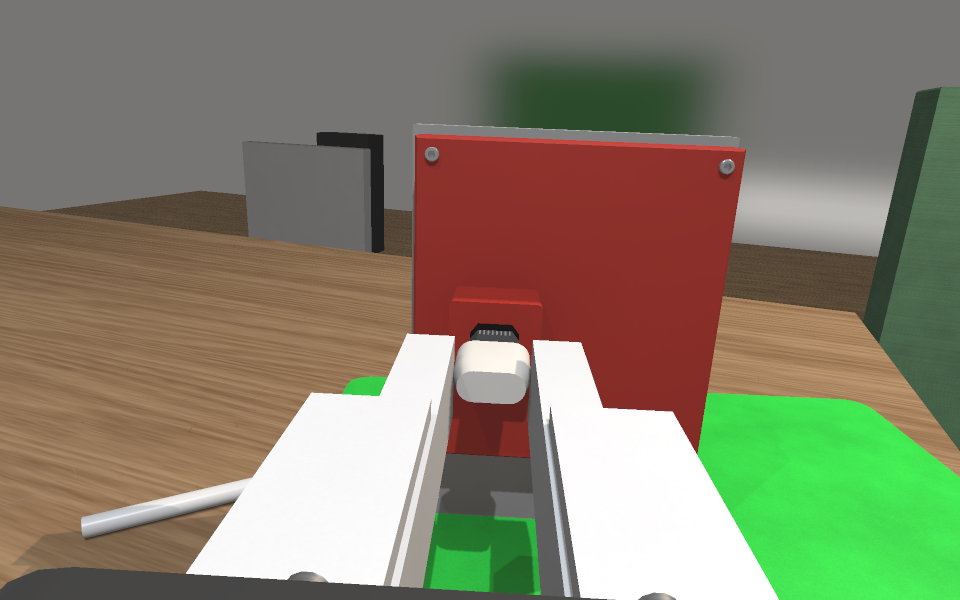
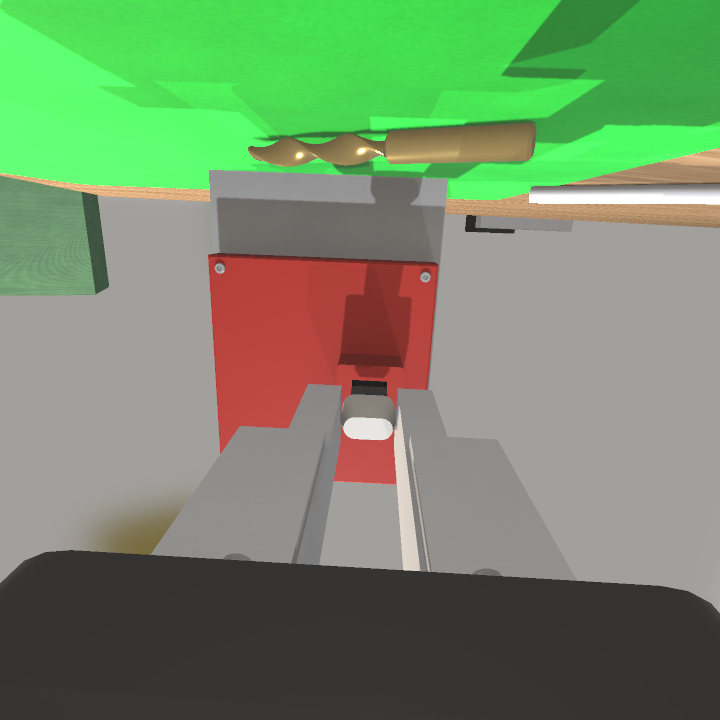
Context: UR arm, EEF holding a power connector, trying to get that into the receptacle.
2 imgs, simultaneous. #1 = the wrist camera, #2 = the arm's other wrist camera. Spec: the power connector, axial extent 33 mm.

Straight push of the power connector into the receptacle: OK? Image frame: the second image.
Yes. It's lined up and straight, so slide it straight in.

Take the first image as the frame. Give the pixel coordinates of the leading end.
(494, 341)

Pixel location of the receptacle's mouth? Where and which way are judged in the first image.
(494, 335)

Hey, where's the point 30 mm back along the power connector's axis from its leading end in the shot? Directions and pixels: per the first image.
(491, 383)

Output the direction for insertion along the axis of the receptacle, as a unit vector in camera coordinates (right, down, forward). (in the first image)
[0.04, -0.29, 0.96]

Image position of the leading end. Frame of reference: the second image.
(368, 394)

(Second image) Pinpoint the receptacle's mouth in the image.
(369, 389)

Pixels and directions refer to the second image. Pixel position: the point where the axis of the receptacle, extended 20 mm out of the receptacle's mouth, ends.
(368, 407)

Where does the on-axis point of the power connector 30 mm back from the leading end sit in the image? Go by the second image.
(368, 425)

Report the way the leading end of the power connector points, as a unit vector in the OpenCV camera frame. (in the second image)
[0.03, -0.29, 0.96]

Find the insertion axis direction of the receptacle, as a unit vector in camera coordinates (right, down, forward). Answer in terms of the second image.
[0.03, -0.29, 0.96]

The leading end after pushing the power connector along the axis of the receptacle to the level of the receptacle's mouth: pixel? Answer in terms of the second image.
(369, 389)

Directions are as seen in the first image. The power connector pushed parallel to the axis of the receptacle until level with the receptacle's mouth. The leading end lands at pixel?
(494, 335)

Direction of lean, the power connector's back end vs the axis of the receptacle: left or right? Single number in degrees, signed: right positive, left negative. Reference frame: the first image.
0
